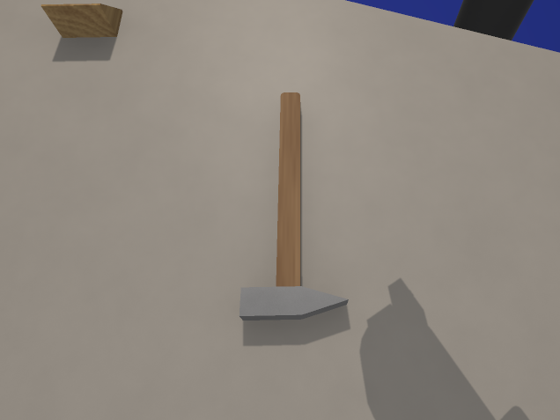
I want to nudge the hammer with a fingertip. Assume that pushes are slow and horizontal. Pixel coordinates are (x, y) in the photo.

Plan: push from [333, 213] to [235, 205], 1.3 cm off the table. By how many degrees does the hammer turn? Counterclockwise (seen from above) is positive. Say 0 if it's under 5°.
41
